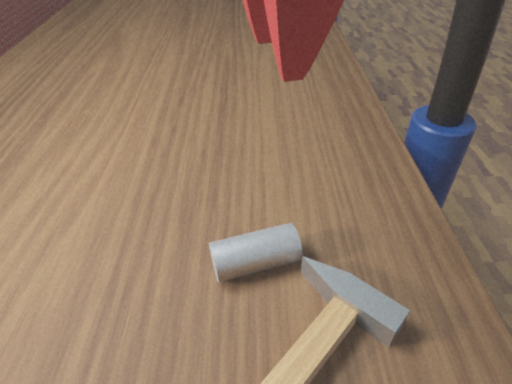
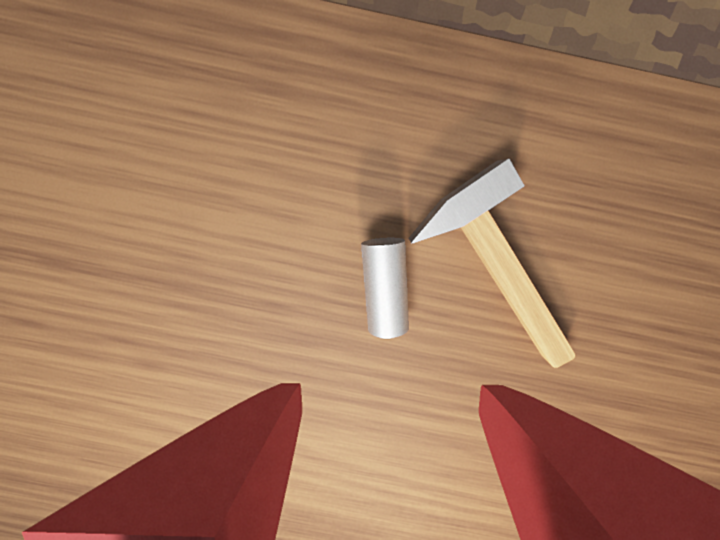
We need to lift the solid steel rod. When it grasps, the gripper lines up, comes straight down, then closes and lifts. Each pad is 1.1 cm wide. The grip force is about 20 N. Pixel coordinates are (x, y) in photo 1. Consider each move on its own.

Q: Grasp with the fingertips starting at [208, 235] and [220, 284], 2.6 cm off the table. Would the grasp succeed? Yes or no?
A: No

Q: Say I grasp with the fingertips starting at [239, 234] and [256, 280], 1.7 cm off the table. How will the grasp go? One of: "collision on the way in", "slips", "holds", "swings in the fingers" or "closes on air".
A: holds

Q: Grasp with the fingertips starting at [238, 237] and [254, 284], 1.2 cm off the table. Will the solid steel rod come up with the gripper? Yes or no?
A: Yes
